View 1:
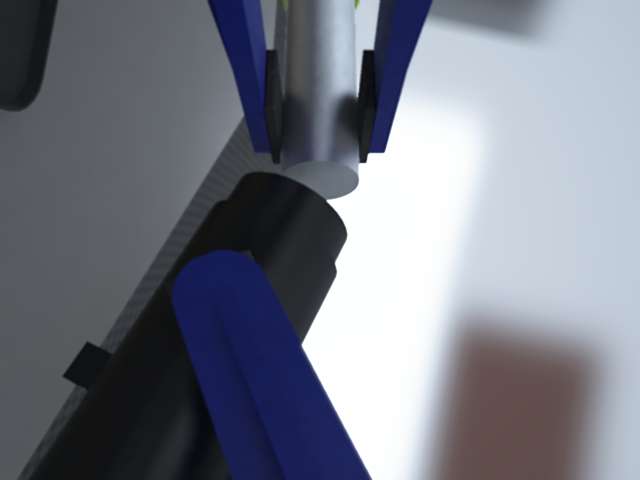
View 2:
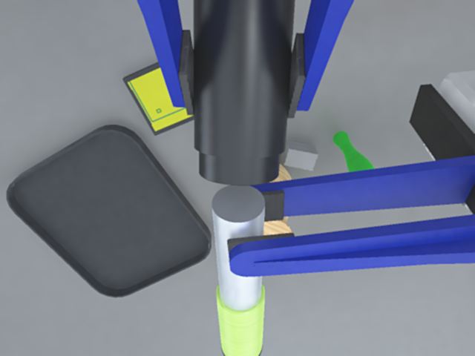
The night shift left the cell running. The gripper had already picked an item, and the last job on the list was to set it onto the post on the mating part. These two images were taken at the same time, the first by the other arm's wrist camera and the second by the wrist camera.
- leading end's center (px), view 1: x=292, y=212
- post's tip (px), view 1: x=319, y=182
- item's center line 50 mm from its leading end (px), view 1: x=160, y=437
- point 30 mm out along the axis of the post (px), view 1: x=319, y=315
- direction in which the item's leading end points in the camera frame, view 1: [0.43, -0.79, 0.43]
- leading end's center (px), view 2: x=238, y=173
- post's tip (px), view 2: x=238, y=202
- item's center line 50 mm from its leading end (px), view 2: x=243, y=7
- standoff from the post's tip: 7.9 mm
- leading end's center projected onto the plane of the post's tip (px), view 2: x=239, y=190
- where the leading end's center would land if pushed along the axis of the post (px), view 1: x=293, y=180

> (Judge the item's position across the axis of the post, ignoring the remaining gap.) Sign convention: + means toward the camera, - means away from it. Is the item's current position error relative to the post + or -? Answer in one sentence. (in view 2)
The error is -.

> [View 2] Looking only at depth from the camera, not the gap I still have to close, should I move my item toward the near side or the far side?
Toward the near side.

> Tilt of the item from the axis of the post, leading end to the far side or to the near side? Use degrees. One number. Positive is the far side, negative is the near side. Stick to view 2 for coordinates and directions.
-26

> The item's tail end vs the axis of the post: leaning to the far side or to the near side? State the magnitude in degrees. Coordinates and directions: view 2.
far side, 26°

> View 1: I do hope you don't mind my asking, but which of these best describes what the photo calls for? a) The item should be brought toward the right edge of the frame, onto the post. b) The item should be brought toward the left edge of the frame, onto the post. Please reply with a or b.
a

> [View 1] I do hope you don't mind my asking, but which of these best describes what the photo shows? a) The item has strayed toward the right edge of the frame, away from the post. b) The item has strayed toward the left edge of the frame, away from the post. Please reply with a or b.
b

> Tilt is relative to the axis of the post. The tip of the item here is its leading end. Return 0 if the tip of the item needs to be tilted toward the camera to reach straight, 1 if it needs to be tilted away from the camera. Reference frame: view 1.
0
